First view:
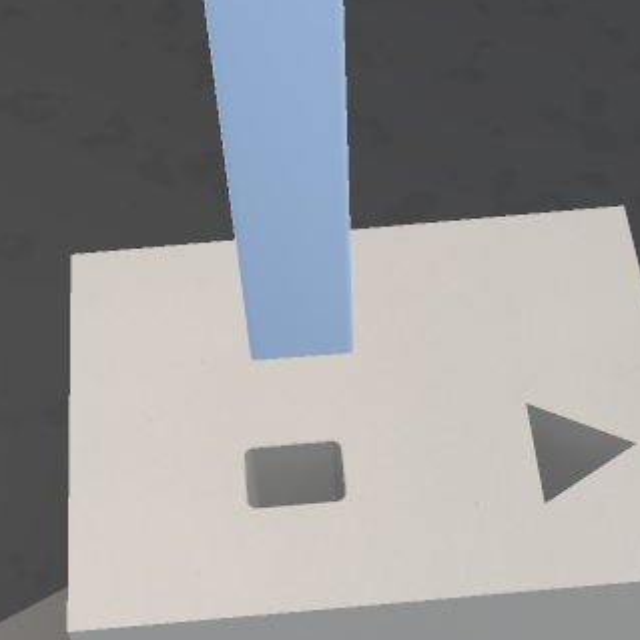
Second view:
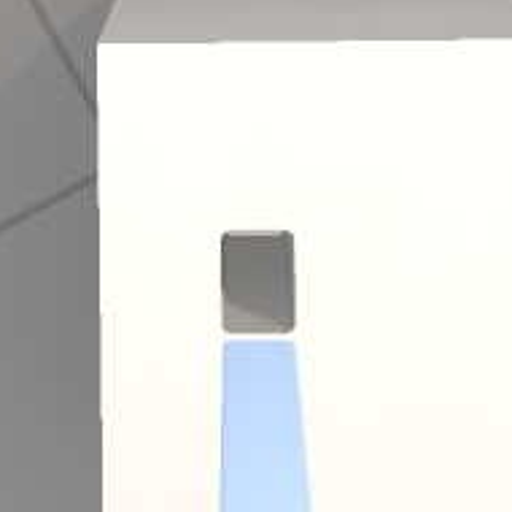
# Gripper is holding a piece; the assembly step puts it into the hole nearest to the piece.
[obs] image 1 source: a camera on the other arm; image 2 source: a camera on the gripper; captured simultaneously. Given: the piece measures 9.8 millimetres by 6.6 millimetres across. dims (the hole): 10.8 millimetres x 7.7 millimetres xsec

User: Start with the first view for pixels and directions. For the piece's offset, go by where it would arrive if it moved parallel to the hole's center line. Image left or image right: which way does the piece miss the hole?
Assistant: Image right
